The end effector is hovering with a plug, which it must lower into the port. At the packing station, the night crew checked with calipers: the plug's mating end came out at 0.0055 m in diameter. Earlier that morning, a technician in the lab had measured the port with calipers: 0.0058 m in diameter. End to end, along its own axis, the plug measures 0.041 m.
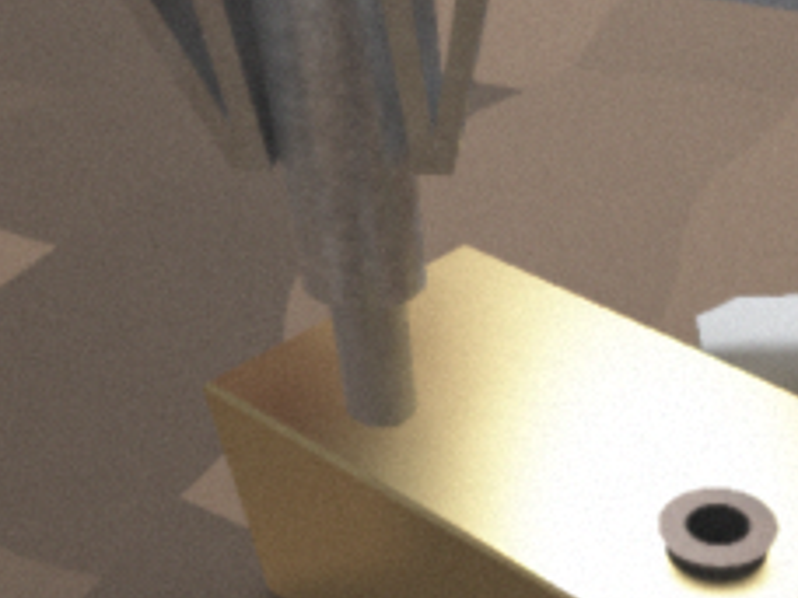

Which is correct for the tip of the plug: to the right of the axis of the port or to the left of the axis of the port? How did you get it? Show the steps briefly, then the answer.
Bottom at x=383, y=415, port at x=717, y=524
Gap along the axis ≈ 10.2 mm
Pushed straight in, it lands at x=404, y=519
Its miss has a component of 312.8 px to the left
Scale that way ≈ 11.65 px/mm
Offset = 312.8 / 11.65 = 26.8 mm
So: Left
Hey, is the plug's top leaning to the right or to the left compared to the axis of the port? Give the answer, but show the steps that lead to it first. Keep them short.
Bottom at x=383, y=415
20 mm back along its center line: x=346, y=145
If it were straight, that would be at x=330, y=147
The difference has a component of 15.6 px to the right
At about 15.5 px/mm, that's 15.6 / 15.5 = 1.0 mm
Its top leans asin(1.0 / 20) = 3° that way, so its bottom points to the left
So: Right
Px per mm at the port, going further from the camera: 7.6
